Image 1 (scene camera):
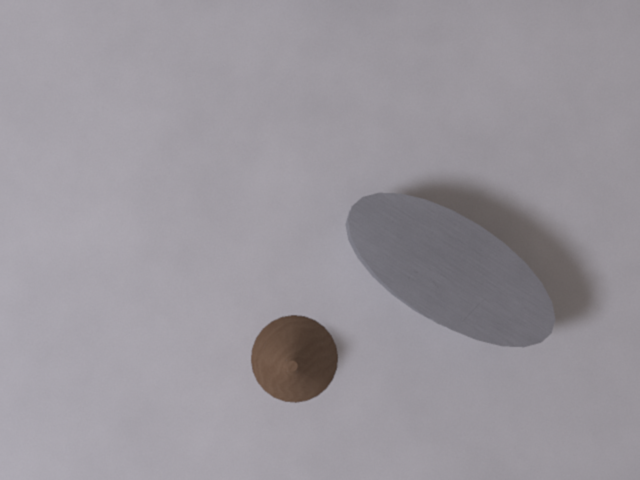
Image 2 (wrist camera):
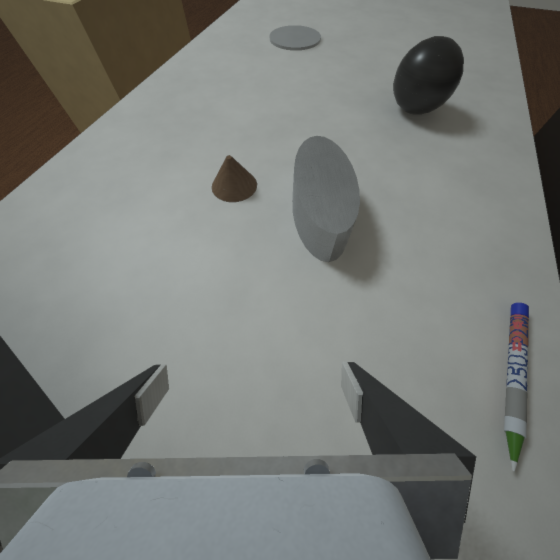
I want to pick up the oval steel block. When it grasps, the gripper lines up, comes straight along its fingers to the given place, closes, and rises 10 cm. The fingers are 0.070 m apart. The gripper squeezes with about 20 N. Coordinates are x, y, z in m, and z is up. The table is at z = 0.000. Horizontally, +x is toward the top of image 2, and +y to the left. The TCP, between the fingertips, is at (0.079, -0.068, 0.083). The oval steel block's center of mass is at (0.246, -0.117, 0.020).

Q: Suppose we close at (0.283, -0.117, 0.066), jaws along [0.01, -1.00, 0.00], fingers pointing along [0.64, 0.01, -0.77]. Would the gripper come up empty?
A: Yes
